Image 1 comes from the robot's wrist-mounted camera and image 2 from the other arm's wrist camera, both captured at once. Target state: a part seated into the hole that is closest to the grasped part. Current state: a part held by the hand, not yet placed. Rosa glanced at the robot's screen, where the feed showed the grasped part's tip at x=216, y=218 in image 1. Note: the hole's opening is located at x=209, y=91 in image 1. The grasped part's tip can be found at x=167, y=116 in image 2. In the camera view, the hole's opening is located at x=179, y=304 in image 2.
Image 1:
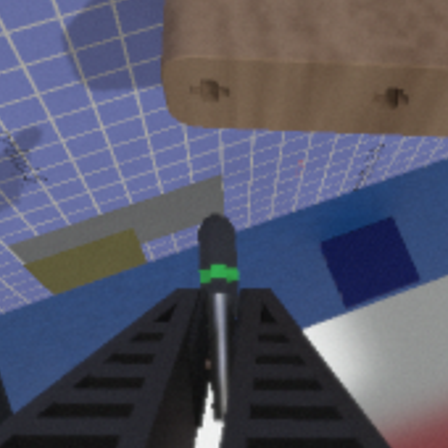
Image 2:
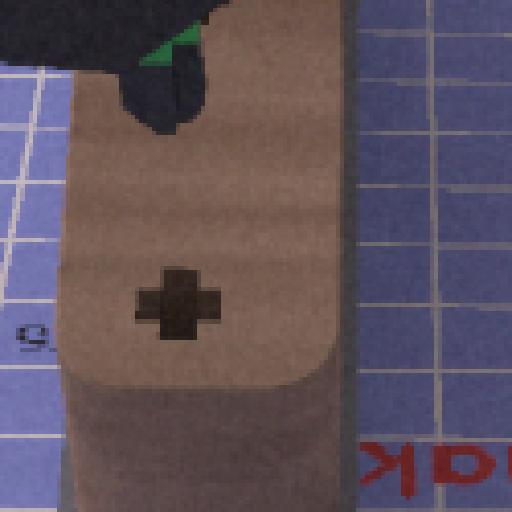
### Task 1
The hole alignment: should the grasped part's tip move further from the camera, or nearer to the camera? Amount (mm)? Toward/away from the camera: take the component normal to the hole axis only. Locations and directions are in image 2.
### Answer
2.0 mm nearer
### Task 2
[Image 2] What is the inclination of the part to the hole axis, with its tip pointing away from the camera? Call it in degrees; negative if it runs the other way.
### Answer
-5
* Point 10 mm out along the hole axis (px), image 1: x=208, y=139
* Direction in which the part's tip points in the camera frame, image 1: [-0.07, -0.97, 0.23]
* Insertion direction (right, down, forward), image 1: [0.01, -0.98, 0.19]
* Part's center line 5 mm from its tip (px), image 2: x=162, y=76
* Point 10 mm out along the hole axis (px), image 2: x=174, y=242
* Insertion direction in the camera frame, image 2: [-0.06, 0.59, 0.80]
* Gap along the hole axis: 25.7 mm
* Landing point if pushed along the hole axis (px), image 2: x=178, y=285
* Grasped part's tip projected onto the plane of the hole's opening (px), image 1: x=220, y=91
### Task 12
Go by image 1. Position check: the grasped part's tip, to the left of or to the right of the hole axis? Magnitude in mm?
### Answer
2.0 mm right
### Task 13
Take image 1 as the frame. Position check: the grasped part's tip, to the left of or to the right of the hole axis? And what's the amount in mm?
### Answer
2.0 mm right
